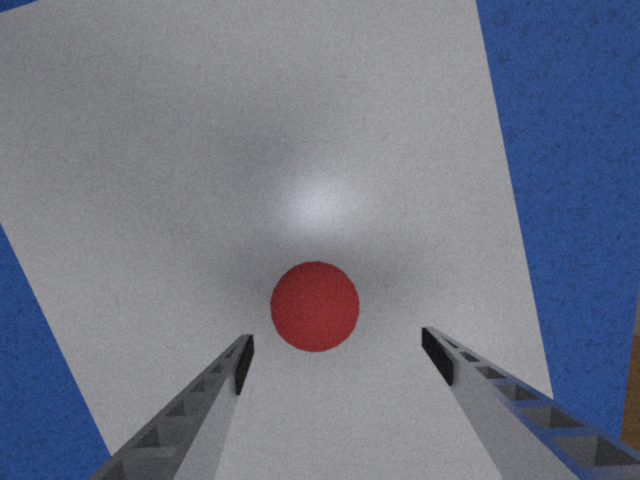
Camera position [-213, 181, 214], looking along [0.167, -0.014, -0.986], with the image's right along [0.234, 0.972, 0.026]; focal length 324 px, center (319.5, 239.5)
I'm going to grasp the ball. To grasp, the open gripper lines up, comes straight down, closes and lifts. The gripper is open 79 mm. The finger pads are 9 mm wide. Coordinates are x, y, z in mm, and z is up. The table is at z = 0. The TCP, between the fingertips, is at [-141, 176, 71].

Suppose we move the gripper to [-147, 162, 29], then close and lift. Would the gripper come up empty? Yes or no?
No

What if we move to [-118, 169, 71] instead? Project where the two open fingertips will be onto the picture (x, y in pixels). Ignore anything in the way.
[251, 388] and [414, 380]
